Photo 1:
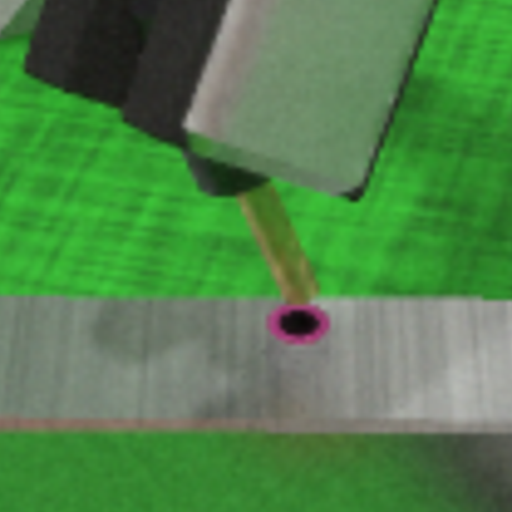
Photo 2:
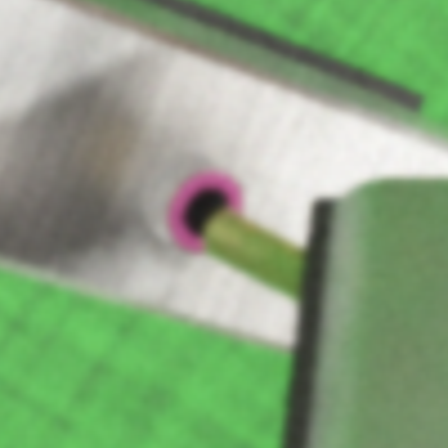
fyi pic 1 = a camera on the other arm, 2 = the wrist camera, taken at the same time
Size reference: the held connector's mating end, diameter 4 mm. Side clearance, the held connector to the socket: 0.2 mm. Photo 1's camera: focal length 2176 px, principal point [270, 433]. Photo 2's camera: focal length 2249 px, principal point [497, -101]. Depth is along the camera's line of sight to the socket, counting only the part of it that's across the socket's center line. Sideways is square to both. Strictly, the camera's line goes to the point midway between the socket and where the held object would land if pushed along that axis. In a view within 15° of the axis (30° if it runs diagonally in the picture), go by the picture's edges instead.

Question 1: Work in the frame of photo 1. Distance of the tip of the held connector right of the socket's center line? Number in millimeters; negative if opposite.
0
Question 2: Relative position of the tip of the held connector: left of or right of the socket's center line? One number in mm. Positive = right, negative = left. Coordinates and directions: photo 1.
0
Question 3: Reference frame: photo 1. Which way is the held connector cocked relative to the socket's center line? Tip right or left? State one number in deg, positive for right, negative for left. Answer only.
+20.5
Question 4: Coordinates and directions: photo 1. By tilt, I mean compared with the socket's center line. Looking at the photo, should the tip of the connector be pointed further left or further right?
It should be pointed further left.
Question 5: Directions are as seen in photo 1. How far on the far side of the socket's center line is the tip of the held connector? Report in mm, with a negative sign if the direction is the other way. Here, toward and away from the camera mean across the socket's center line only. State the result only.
+1
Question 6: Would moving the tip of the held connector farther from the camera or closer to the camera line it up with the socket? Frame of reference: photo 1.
Closer
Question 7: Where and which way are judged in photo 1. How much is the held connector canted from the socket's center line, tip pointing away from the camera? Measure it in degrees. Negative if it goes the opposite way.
+0.5
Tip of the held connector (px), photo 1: [303, 296]
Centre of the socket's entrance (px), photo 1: [298, 323]
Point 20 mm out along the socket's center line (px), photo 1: [301, 168]
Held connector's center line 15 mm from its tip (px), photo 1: [252, 187]
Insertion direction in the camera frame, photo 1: [0.00, 0.73, 0.69]
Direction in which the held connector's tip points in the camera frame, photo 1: [0.35, 0.68, 0.64]
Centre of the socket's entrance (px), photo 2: [206, 211]
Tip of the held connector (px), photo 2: [216, 230]
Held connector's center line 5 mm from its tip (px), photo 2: [264, 255]
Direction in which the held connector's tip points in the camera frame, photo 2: [-0.79, -0.30, 0.54]
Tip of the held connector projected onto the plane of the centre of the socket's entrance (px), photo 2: [197, 218]
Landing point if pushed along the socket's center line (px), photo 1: [303, 319]
